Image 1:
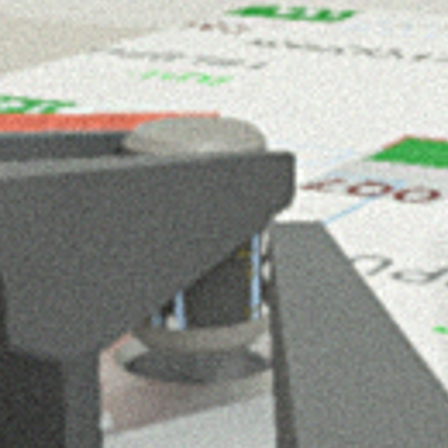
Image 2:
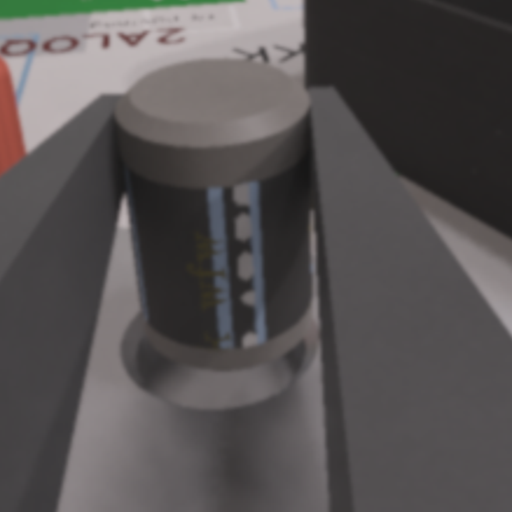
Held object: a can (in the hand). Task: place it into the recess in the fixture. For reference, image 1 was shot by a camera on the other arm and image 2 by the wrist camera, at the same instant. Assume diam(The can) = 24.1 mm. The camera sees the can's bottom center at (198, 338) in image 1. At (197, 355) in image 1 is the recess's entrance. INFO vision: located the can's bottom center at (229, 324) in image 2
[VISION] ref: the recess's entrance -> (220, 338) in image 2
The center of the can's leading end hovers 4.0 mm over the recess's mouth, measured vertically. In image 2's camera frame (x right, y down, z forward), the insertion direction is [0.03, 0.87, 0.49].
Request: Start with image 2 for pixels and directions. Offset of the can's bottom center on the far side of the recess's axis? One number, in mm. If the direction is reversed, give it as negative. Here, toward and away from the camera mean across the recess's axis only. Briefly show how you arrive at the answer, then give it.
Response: Image 2: bottom at (229, 324), recess at (220, 338)
Image 1: bottom at (198, 338), recess at (197, 355)
Let g be the gap along the axis, d the offset away from image 2's camera, and s the offset to the right in image 2
s ≈ 1.4 mm
In image 2 it looks 1.9 mm out along the axis: 0.78 g + 0.63 d = 1.9
In image 1 it looks 0.2 mm across the axis (right is positive): 0.55 d + 0.84 s = 0.2
Solving: g = 3.9 mm, d = -1.8 mm
Final answer: -1.8
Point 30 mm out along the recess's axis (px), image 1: (194, 187)
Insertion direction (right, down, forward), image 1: [0.02, 0.93, 0.36]
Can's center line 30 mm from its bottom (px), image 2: (215, 136)
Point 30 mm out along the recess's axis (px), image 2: (205, 157)
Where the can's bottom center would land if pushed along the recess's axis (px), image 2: (230, 345)
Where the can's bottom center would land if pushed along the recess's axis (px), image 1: (198, 359)
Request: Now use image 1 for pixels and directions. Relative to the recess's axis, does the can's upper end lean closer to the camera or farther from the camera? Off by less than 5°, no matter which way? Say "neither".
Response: neither
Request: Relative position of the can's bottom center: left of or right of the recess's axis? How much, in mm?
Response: Right, 0.2 mm
